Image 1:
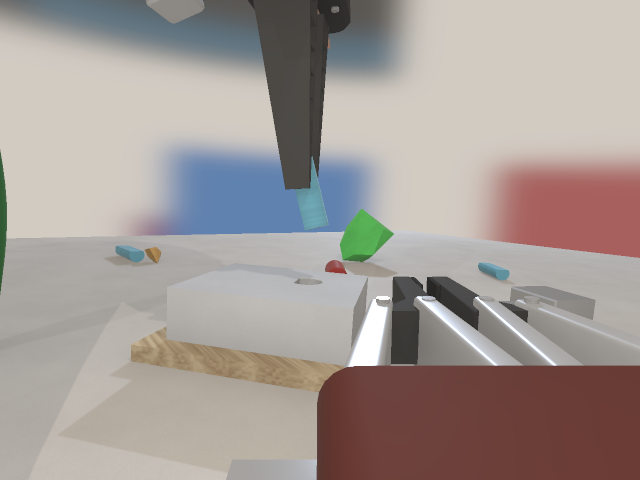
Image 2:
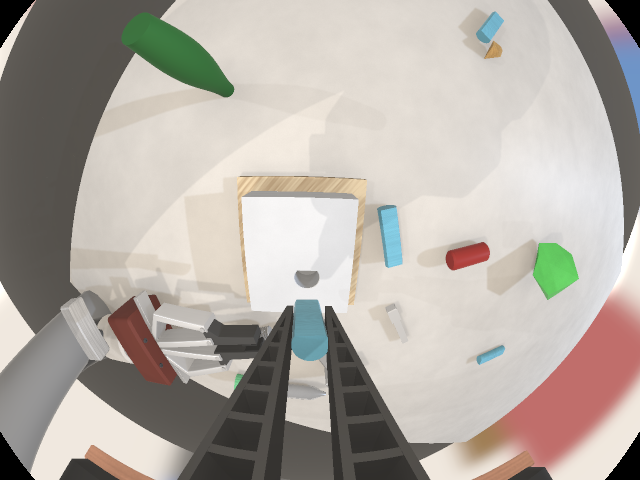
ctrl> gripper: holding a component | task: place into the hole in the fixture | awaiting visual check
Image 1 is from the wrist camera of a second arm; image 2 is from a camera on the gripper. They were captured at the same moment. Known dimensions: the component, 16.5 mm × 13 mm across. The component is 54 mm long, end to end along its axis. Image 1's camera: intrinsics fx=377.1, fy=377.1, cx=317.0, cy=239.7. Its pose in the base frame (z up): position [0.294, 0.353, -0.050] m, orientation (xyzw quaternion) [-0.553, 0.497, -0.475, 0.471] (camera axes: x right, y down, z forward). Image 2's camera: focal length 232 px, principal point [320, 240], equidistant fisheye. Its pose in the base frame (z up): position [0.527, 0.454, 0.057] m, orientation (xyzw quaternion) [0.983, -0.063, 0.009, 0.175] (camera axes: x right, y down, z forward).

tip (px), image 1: [315, 228]
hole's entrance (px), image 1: [306, 281]
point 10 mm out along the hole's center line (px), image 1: [307, 264]
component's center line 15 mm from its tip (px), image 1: [309, 203]
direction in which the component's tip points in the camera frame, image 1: [0.23, 0.97, 0.01]
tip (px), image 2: [307, 306]
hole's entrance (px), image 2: [306, 277]
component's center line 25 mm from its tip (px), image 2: [308, 320]
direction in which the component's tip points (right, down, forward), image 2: [-0.08, -0.04, 1.00]
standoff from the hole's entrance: 31.7 mm
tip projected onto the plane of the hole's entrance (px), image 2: [307, 281]
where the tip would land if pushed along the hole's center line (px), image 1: [312, 281]

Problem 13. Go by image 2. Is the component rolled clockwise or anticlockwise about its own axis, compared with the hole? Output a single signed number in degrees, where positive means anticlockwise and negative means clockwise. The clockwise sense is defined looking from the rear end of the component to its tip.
1

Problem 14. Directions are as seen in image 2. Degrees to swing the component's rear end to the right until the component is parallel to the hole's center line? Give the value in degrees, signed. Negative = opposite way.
-2

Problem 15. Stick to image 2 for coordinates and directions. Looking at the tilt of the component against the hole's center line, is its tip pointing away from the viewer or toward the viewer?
away

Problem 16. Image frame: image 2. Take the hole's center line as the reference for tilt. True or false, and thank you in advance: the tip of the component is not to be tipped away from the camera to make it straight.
True

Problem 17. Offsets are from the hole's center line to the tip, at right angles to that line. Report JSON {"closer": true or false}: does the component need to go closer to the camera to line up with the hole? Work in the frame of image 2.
{"closer": true}

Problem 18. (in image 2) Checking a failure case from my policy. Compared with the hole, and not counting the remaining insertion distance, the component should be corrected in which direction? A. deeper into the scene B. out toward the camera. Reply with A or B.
B

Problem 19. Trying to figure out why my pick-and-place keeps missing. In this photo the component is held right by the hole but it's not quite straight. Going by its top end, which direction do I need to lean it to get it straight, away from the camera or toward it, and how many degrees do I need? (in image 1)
Toward the camera, 6°

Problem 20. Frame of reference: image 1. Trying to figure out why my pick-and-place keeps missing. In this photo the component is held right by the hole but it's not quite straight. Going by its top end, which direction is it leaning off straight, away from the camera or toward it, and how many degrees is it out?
Away from the camera, 6°
